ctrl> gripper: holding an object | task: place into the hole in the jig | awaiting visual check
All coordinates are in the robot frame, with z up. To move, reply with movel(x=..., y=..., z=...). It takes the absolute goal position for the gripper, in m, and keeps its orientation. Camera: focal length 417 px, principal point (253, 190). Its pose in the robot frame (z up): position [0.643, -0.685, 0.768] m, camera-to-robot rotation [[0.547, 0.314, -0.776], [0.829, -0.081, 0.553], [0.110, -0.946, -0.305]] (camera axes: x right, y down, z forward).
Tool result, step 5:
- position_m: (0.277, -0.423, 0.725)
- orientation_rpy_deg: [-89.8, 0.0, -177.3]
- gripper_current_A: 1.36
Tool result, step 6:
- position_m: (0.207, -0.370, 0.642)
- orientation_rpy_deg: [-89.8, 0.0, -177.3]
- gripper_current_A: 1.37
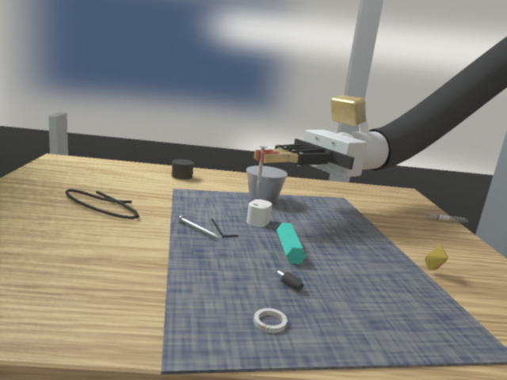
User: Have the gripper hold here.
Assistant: movel(x=0.207, y=-0.370, z=0.642)
